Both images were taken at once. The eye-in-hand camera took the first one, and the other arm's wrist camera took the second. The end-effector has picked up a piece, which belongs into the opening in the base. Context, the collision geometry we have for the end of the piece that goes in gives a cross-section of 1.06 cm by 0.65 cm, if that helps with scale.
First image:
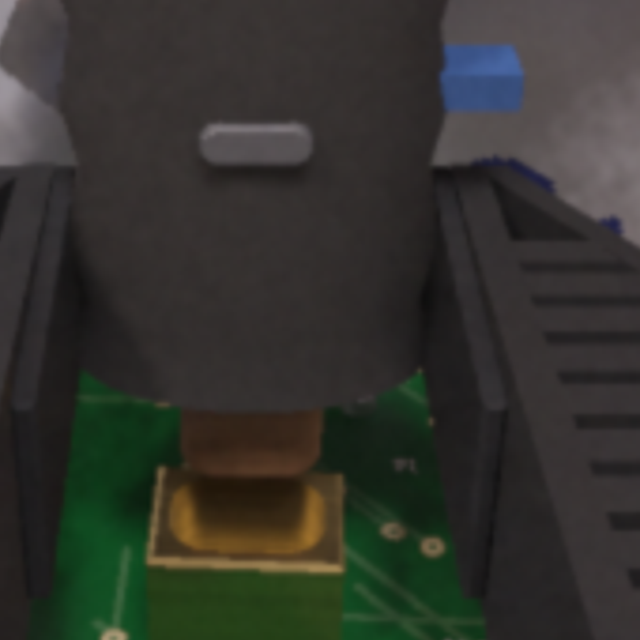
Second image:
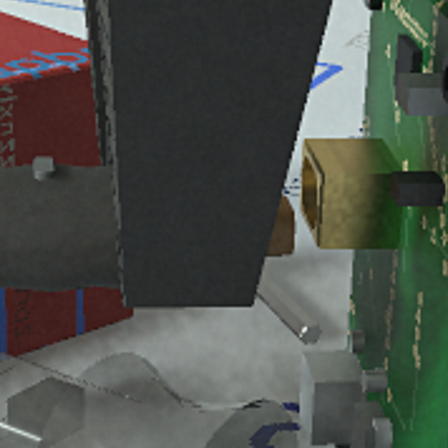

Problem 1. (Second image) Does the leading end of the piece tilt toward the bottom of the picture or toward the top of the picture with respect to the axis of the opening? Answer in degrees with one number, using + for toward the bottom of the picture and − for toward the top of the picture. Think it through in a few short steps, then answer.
Leading end at x=288, y=224
30 mm back along its center line: x=56, y=226
If it were straight, that would be at x=56, y=226
The difference has a component of 0.0 px toward the top of the picture
At about 7.89 px/mm, that's 0.0 / 7.89 = 0.0 mm
Its rear end leans asin(0.0 / 30) = 0° that way
=> 0
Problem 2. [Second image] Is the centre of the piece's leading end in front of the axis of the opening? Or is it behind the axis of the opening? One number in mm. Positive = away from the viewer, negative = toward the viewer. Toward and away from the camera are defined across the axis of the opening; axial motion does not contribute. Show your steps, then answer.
The second image: leading end at x=288, y=224, opening at x=309, y=192
The first image: leading end at x=250, y=448, opening at x=247, y=514
Let g be the gap along the axis, d the offset away from the second image's camera, and s the offset downward in the second image
s ≈ 4.1 mm
In the second image it looks 2.8 mm out along the axis: 0.98 g + 0.18 d = 2.8
In the first image it looks 0.2 mm across the axis (right is positive): 0.95 d - 0.32 s = 0.2
Solving: g = 2.6 mm, d = 1.6 mm
=> 1.6
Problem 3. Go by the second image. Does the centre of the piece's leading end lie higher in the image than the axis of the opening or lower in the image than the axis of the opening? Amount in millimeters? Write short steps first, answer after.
Leading end at x=288, y=224, opening at x=309, y=192
Gap along the axis ≈ 2.5 mm
Pushed straight in, it lands at x=307, y=224
Its miss has a component of 31.8 px toward the bottom of the picture
Scale that way ≈ 7.69 px/mm
Offset = 31.8 / 7.69 = 4.1 mm
=> Lower, 4.1 mm
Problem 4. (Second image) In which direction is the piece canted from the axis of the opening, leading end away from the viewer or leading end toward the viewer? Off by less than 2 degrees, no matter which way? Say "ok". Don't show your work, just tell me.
ok
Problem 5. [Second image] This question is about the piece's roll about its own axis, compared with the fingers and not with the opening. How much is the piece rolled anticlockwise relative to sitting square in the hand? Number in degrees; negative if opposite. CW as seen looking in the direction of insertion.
0
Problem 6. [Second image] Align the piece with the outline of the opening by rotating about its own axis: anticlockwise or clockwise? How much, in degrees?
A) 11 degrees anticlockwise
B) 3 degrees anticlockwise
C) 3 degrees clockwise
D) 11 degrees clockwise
C
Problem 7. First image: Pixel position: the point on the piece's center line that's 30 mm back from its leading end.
x=254, y=104
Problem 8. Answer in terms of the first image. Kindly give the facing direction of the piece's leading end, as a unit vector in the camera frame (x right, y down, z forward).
[0.00, 0.88, 0.48]
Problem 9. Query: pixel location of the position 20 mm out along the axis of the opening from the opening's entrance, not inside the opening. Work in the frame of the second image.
x=155, y=193
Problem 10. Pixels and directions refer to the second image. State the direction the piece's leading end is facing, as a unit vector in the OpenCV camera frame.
[0.98, -0.02, 0.20]
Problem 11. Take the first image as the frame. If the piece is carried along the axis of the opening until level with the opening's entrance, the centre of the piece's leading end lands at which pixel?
x=250, y=473
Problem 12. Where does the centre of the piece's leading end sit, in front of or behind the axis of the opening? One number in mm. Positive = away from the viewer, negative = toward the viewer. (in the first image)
4.4
